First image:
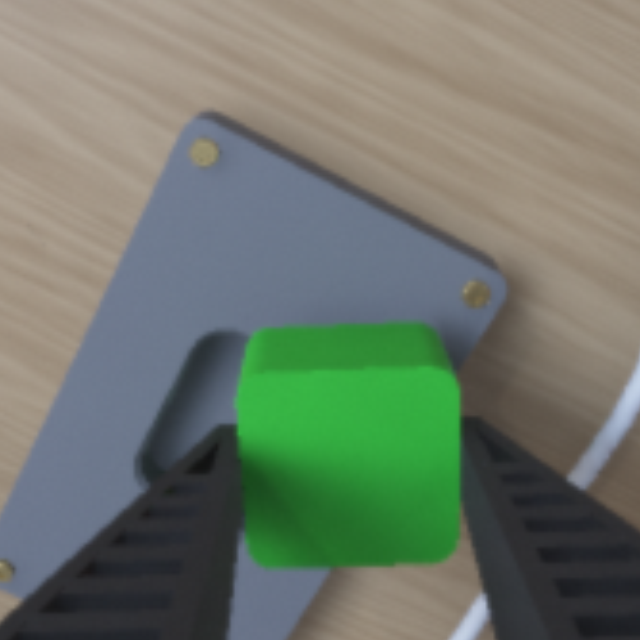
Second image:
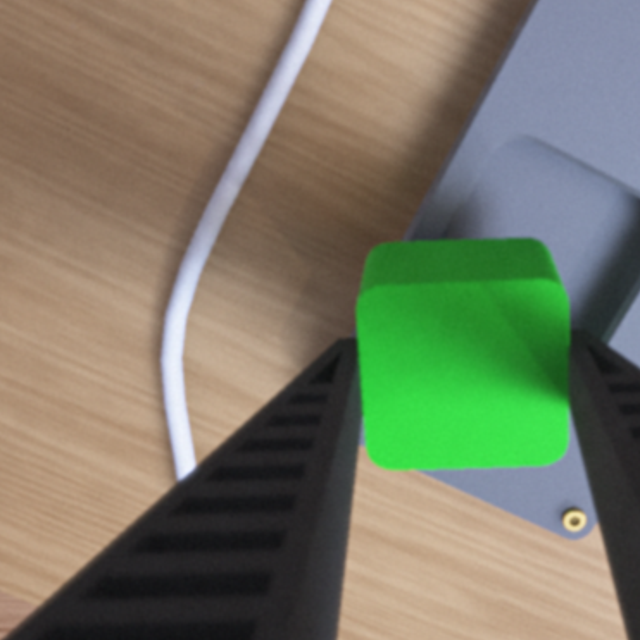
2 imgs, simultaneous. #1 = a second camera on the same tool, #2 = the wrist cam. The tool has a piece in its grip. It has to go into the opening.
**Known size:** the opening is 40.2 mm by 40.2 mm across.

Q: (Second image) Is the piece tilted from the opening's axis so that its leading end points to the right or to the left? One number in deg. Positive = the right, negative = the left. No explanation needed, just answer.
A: 3
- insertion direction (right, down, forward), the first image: [0.05, -0.34, 0.94]
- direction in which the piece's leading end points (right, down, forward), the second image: [0.01, -0.29, 0.96]
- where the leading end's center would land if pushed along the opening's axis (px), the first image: (346, 398)

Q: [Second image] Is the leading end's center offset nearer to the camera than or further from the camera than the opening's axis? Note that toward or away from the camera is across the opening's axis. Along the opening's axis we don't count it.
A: further
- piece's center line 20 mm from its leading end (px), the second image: (464, 372)
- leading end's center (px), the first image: (345, 415)
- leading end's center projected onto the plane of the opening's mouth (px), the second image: (458, 312)

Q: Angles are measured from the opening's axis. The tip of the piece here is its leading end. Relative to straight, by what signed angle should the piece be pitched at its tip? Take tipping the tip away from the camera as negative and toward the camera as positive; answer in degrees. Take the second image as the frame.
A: -2°
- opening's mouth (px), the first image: (257, 448)
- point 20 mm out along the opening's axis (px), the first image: (247, 503)
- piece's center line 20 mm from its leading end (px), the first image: (349, 465)

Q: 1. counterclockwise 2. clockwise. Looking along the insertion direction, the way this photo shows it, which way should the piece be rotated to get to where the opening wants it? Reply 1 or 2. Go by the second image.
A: 2

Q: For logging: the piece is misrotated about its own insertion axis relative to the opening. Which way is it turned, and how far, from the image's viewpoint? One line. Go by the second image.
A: counterclockwise 30 degrees
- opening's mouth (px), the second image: (544, 259)
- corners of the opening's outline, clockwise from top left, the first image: (211, 323), (392, 414), (299, 562), (129, 481)
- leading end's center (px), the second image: (460, 325)
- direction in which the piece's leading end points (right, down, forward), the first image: [0.01, -0.29, 0.96]
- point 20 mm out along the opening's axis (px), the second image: (562, 291)
